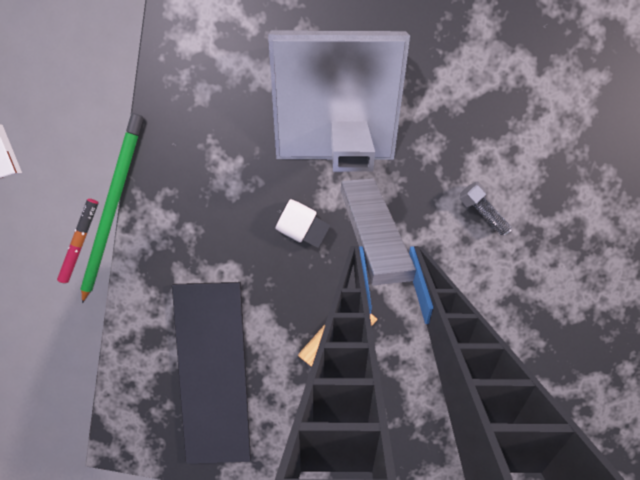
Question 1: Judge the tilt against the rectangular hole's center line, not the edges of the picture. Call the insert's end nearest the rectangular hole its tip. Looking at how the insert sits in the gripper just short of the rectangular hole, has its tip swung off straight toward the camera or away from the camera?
Its tip has swung 9° toward the camera.
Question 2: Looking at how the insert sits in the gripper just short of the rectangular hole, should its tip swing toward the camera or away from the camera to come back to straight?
Its tip should swing 9° away from the camera.
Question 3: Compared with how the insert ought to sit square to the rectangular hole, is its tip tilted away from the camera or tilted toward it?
Toward it
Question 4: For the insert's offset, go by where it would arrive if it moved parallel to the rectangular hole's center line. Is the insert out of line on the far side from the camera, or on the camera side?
On the far side from the camera, 1.2 mm.
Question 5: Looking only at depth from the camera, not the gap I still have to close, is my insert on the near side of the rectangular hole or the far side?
It's on the far side.
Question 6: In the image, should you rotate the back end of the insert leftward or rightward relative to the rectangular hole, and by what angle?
Leftward, 8°
